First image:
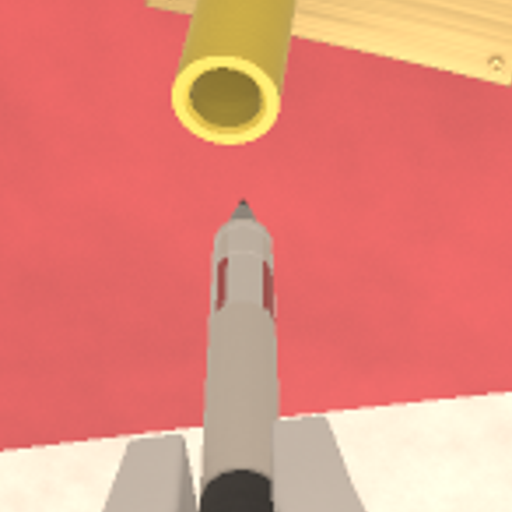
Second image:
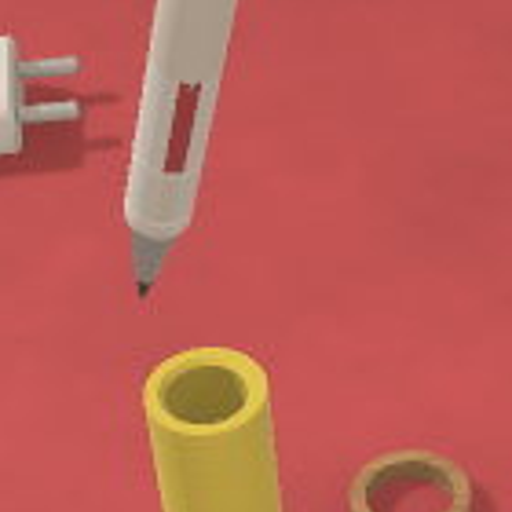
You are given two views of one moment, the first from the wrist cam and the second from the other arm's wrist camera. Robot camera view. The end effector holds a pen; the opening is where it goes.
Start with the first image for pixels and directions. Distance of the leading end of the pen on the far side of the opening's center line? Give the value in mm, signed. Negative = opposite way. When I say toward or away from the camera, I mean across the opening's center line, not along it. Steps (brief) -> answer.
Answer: The first image: leading end at [243, 202], opening at [225, 100]
The second image: leading end at [141, 294], opening at [205, 390]
Let g be the gap along the axis, d the offset away from the first image's camera, and s the offset to the right in the first image
s ≈ 7.0 mm
In the first image it looks 17.5 mm out along the axis: 0.57 g + 0.82 d - 0.02 s = 17.5
In the second image it looks -7.8 mm across the axis (right is positive): -0.73 d - 0.69 s = -7.8
Solving: g = 25.1 mm, d = 4.1 mm
Answer: 4.1
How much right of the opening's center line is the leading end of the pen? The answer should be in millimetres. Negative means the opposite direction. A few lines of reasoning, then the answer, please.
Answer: Leading end at [243, 202], opening at [225, 100]
Gap along the axis ≈ 24.7 mm
Pushed straight in, it lands at [257, 124]
Its miss has a component of 35.8 px right
Scale that way ≈ 5.13 px/mm
Offset = 35.8 / 5.13 = 7.0 mm
Answer: 7.0
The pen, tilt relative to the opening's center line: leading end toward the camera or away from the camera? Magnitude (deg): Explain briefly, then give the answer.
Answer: Leading end at [243, 202]
50 mm back along its center line: [242, 313]
If it were straight, that would be at [208, 396]
The difference has a component of 75.6 px toward the camera
At about 4.56 px/mm, that's 75.6 / 4.56 = 16.6 mm
Its tail end leans asin(16.6 / 50) = 19° that way, so its leading end points away from the camera
Answer: away, 19 degrees
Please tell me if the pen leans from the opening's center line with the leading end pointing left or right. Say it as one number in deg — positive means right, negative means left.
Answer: -3
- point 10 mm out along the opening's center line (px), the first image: [218, 130]
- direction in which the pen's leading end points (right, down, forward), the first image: [0.01, -0.55, 0.83]
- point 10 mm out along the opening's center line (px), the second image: [199, 346]
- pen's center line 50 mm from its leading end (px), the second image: [180, 87]
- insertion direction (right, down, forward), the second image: [0.06, 0.66, 0.75]
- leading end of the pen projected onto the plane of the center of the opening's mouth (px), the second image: [160, 406]
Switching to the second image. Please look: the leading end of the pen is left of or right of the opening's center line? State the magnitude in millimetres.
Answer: left, 7.8 mm
